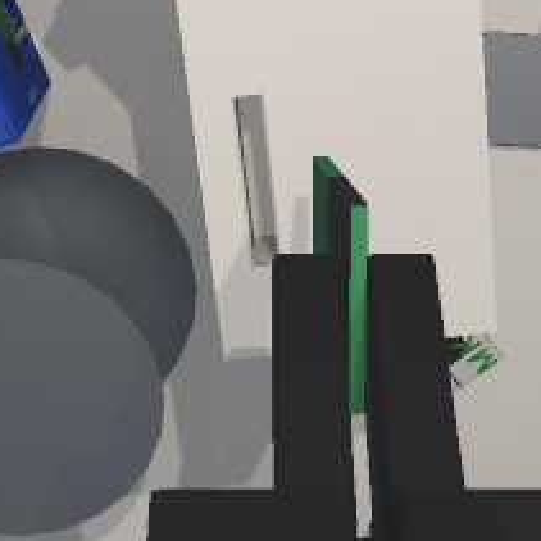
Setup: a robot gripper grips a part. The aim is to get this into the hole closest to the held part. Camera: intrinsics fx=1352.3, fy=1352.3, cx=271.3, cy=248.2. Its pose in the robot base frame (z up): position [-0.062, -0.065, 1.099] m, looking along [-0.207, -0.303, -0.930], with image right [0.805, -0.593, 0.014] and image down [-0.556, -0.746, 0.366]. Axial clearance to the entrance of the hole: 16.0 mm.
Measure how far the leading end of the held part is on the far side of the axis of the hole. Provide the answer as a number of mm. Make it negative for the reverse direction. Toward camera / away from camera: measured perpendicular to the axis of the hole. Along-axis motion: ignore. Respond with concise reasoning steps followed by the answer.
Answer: Leading end at [319, 245], hole at [257, 185]
Gap along the axis ≈ 16.0 mm
Pushed straight in, it lands at [314, 205]
Its miss has a component of 24.4 px away from the camera
Scale that way ≈ 6.59 px/mm
Offset = 24.4 / 6.59 = 3.7 mm
=> 3.7

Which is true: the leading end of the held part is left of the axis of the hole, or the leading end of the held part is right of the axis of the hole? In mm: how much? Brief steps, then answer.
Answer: Leading end at [319, 245], hole at [257, 185]
Gap along the axis ≈ 16.0 mm
Pushed straight in, it lands at [314, 205]
Its miss has a component of 56.0 px right
Scale that way ≈ 6.97 px/mm
Offset = 56.0 / 6.97 = 8.0 mm
=> Right, 8.0 mm

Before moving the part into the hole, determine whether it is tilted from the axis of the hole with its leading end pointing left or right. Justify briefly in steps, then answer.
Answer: Leading end at [319, 245]
30 mm back along its center line: [355, 306]
If it were straight, that would be at [332, 343]
The difference has a component of 24.7 px right
At about 8.95 px/mm, that's 24.7 / 8.95 = 2.8 mm
Its rear end leans asin(2.8 / 30) = 5° that way, so its leading end points left
=> Left

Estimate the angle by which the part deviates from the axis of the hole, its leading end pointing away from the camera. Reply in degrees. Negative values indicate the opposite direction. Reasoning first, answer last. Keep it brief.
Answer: Leading end at [319, 245]
30 mm back along its center line: [355, 306]
If it were straight, that would be at [332, 343]
The difference has a component of 33.2 px toward the camera
At about 8.13 px/mm, that's 33.2 / 8.13 = 4.1 mm
Its rear end leans asin(4.1 / 30) = 8° that way, so its leading end points away from the camera
=> 8

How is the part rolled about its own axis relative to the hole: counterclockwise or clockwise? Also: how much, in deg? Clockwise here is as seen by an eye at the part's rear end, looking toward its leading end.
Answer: Clockwise, 6 deg

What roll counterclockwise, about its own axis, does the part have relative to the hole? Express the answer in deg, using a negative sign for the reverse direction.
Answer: -6

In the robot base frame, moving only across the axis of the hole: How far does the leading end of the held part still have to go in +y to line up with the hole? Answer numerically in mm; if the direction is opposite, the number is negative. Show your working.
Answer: Move right ≈ -8.0 mm, along [0.85, -0.53, 0.00]
Move away from the camera ≈ -3.7 mm, along [-0.53, -0.85, 0.00]
y: -8.0 × -0.53 + -3.7 × -0.85 = 7.4 mm
=> 7.4

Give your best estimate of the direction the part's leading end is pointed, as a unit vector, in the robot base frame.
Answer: [-0.15, -0.07, -0.99]

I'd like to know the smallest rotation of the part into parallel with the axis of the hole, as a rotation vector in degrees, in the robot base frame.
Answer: [4, -9, 0]
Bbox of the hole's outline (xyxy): [234, 97, 279, 268]
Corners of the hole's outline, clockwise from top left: [234, 100], [260, 97], [279, 266], [254, 268]
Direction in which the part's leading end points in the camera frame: [-0.10, -0.23, 0.97]
